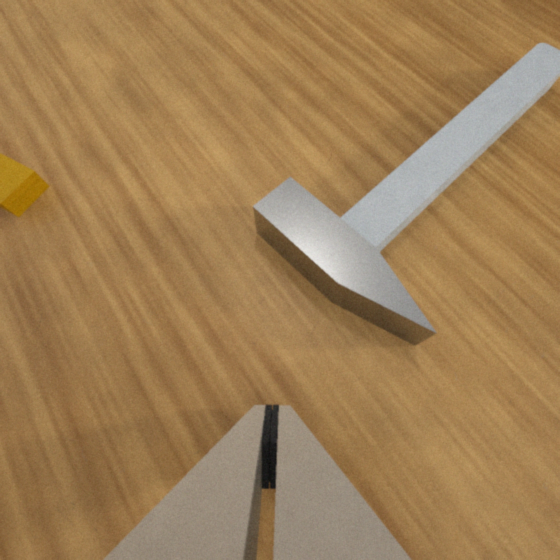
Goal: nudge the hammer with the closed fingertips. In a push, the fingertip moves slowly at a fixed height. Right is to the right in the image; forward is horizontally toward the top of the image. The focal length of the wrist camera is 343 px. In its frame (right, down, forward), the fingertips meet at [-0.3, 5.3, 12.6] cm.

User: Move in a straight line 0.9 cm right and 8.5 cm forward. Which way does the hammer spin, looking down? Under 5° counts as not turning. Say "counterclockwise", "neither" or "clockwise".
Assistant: clockwise
